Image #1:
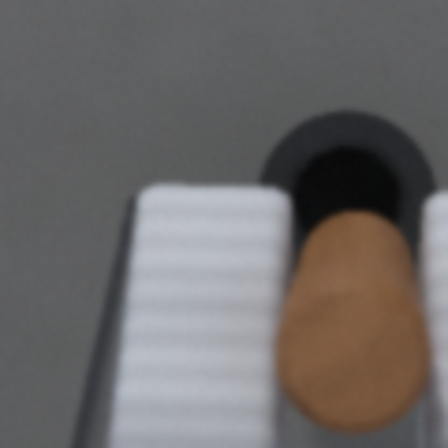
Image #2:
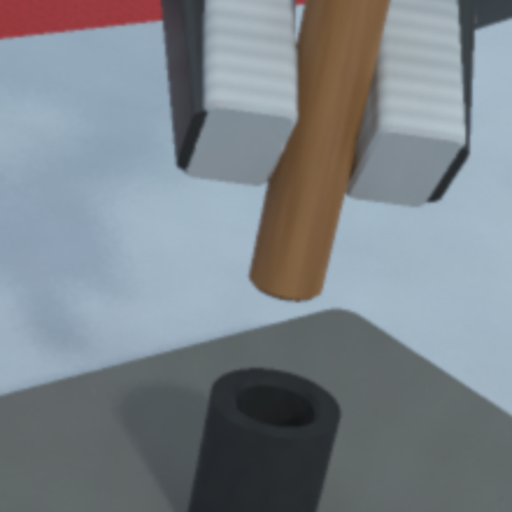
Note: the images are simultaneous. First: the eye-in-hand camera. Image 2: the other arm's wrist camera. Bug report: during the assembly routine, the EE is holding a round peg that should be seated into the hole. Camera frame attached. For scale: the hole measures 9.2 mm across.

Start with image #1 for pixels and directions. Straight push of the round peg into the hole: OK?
Not yet. Swing the round peg's back end 4° toward the top of the picture, pivoting on its leading end. Move the round peg 1 mm to the left and 5 mm toward the top of the picture. Then push it straight in.
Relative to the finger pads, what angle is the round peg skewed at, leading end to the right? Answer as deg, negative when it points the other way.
0
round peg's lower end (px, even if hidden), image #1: (356, 266)
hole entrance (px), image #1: (347, 200)
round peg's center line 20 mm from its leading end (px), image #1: (354, 308)
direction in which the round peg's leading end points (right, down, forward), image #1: [0.04, -0.01, 1.00]
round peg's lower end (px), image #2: (284, 288)
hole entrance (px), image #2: (276, 402)
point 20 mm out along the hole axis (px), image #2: (312, 238)
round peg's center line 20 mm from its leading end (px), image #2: (323, 108)
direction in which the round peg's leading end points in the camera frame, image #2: [-0.18, 0.82, 0.54]
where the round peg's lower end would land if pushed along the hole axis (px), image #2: (264, 379)
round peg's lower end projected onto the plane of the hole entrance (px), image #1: (353, 258)
